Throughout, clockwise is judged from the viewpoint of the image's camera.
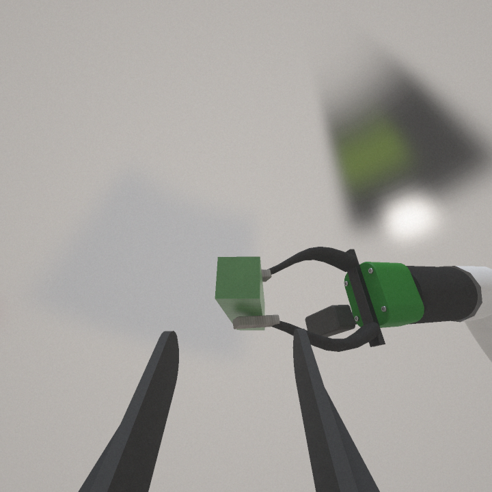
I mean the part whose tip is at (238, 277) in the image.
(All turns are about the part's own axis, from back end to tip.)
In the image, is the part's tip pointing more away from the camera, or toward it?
toward
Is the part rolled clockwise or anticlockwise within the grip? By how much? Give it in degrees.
9° clockwise
